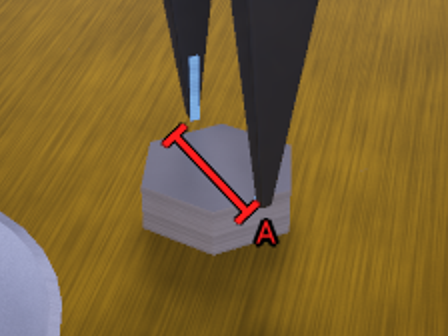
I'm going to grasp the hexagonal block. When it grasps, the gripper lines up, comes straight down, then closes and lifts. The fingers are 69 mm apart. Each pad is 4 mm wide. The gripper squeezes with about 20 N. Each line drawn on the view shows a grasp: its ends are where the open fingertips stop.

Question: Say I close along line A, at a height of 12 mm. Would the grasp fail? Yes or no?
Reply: Yes
